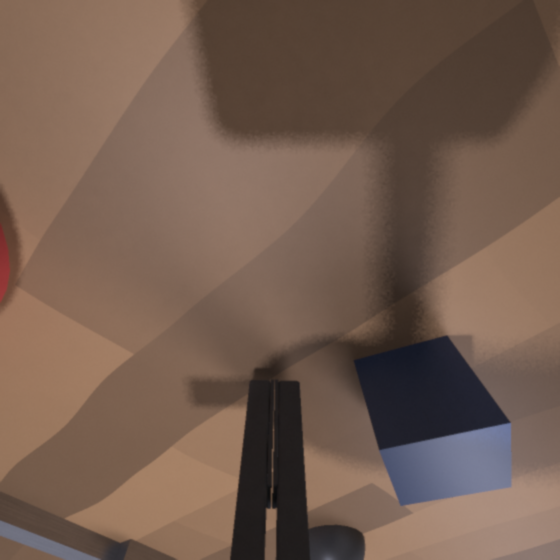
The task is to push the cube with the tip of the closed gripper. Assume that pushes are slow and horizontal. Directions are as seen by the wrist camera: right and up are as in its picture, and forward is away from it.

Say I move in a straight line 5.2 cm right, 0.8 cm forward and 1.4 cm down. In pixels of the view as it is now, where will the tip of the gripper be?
[398, 418]

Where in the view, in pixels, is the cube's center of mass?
[424, 417]

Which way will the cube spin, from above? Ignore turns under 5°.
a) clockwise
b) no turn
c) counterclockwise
c
